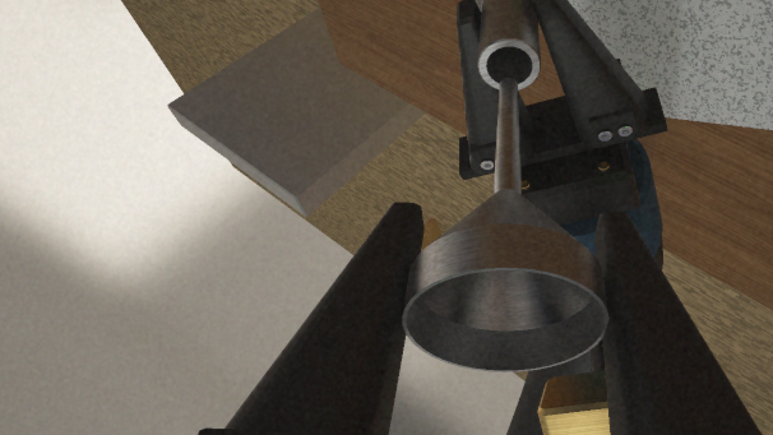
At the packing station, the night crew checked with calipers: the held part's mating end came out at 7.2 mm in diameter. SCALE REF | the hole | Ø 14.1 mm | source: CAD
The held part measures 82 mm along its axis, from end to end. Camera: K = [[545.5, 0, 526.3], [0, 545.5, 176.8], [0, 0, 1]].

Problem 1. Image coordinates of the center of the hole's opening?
(509, 66)
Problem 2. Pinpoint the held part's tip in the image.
(508, 85)
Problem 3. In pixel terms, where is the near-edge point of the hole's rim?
(509, 46)
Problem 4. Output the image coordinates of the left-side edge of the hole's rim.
(486, 66)
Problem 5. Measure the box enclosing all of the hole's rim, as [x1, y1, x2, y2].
[486, 46, 532, 85]
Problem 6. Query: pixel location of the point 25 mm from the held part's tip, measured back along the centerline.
(508, 139)
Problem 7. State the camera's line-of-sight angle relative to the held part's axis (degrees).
36°
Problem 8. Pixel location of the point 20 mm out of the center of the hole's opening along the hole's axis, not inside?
(509, 108)
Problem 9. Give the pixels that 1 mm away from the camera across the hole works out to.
2.8
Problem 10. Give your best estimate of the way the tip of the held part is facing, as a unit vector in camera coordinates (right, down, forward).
[-0.02, -0.72, 0.70]
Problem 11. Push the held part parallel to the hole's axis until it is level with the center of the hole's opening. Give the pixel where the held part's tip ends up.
(508, 81)
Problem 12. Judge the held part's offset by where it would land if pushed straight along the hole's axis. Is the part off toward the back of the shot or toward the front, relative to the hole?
Toward the back
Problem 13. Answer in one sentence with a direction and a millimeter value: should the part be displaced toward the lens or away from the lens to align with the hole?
It should be displaced 5.6 mm toward the lens.
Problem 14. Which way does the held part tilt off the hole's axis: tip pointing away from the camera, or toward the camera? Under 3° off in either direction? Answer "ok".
ok
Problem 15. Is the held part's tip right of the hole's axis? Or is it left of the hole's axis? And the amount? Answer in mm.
Left, 0.2 mm
